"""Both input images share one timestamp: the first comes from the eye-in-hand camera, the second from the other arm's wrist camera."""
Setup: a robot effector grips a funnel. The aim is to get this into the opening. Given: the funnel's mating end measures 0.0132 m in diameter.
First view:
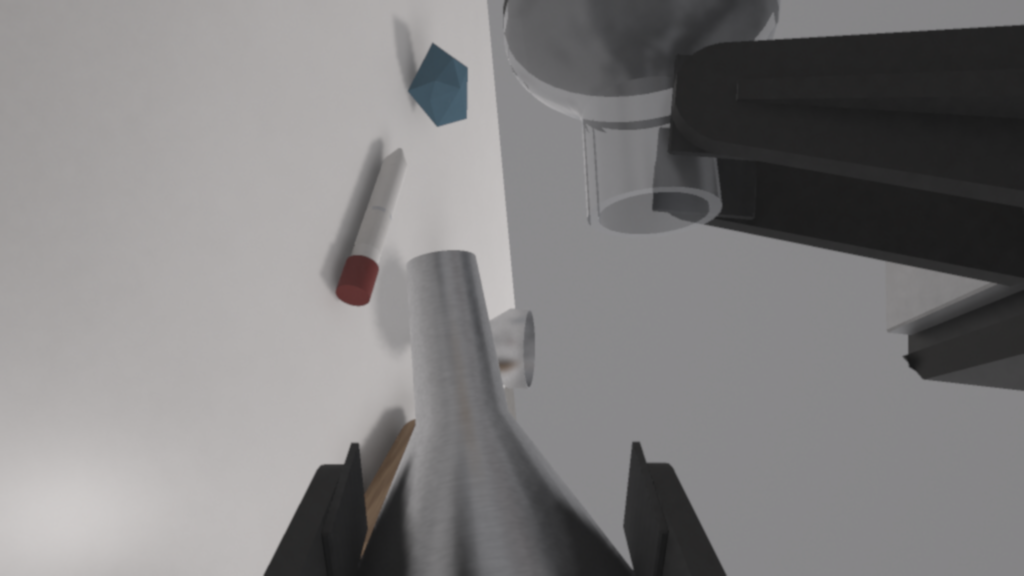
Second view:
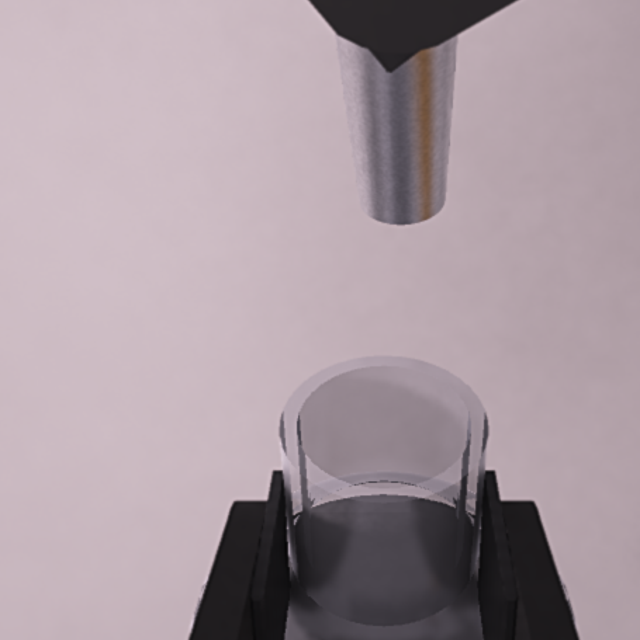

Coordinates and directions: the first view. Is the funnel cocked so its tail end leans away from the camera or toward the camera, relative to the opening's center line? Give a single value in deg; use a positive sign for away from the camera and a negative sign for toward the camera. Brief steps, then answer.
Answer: If it were straight, the funnel would be seen about 72° from end-on
It's seen about 73° from end-on
Its tail end leans 73 - 72 = 1° away from the camera, so its tip points toward the camera
Answer: 1
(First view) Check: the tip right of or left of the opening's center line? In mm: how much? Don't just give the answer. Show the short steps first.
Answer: Tip at [441, 261], opening at [653, 214]
Gap along the axis ≈ 6.5 mm
Pushed straight in, it lands at [441, 221]
Its miss has a component of 211.8 px left
Scale that way ≈ 6.57 px/mm
Offset = 211.8 / 6.57 = 32.2 mm
Answer: left, 32.2 mm
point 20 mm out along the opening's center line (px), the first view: [664, 344]
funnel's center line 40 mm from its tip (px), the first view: [479, 542]
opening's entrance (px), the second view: [383, 422]
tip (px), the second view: [402, 198]
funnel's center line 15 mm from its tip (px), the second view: [398, 89]
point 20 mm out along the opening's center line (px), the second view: [383, 245]
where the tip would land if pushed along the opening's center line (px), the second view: [401, 243]
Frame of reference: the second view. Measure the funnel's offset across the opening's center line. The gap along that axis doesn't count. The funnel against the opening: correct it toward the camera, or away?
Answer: toward the camera
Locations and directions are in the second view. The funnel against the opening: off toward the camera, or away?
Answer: away
